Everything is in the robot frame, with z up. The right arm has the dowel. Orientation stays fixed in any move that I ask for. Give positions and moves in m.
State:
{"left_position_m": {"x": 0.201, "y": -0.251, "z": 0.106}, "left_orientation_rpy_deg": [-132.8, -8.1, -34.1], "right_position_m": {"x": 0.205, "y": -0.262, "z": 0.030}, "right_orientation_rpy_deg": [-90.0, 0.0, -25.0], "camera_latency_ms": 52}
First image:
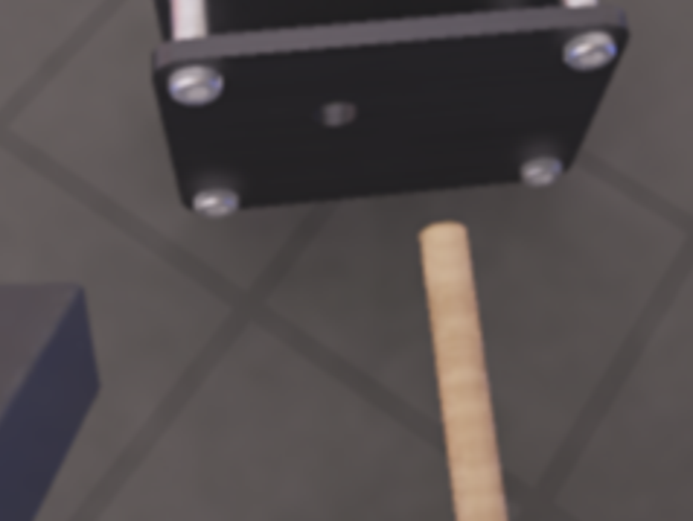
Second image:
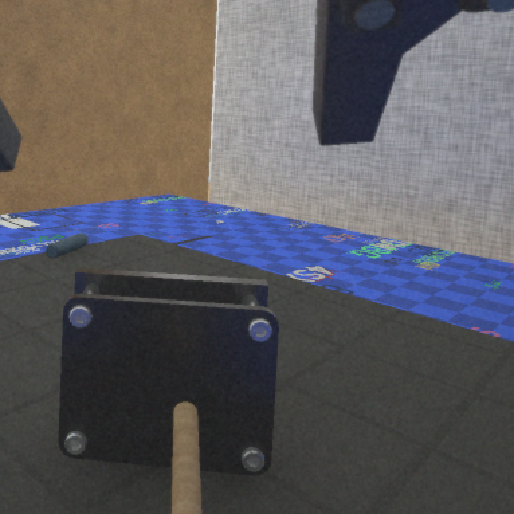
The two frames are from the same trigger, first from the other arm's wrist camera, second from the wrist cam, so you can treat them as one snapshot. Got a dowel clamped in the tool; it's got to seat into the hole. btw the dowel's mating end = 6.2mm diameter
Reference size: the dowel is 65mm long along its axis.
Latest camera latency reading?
52 ms
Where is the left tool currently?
{"x": 0.201, "y": -0.251, "z": 0.106}
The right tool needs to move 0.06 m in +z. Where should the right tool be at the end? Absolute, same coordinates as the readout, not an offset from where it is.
{"x": 0.205, "y": -0.262, "z": 0.090}
